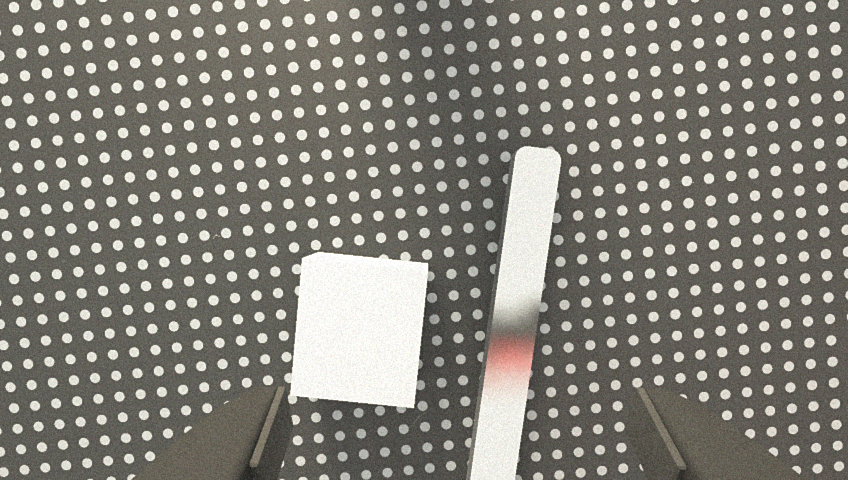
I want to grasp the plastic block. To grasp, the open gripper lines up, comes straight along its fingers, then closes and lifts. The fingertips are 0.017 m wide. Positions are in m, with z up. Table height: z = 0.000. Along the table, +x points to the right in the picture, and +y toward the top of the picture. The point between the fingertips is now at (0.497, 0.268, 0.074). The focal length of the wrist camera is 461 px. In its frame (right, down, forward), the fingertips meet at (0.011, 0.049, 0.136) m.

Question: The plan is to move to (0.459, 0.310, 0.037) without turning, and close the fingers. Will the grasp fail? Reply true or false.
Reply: true

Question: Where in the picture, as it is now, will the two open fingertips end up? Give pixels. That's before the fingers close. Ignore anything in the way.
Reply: (215, 255) and (485, 256)
